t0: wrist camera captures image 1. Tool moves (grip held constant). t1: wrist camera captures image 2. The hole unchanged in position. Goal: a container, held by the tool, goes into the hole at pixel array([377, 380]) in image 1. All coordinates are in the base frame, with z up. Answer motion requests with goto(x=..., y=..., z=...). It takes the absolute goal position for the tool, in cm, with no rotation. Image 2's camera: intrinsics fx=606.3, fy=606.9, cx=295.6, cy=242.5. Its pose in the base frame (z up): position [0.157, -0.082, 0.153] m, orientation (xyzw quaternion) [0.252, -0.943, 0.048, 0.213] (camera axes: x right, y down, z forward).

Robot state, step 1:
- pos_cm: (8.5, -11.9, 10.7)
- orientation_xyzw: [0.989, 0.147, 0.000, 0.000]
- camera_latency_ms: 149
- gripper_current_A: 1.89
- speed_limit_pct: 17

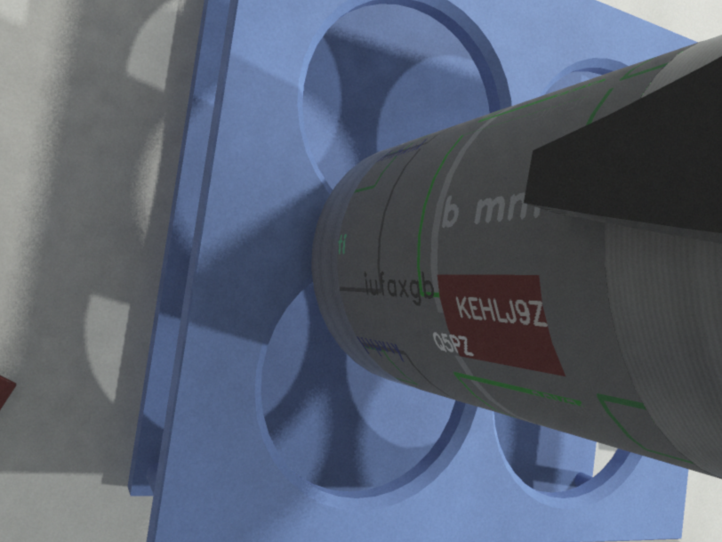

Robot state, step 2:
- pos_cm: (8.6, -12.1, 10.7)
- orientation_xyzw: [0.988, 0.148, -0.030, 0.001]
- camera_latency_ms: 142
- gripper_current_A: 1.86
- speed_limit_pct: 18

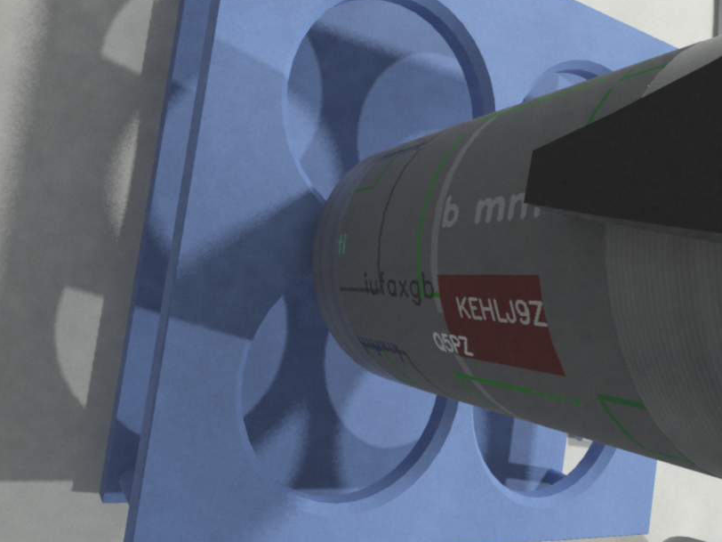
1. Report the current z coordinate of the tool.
10.7
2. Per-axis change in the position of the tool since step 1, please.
(0.1, -0.2, 0.0)
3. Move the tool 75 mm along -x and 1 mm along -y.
goto(x=1.1, y=-12.2, z=10.7)
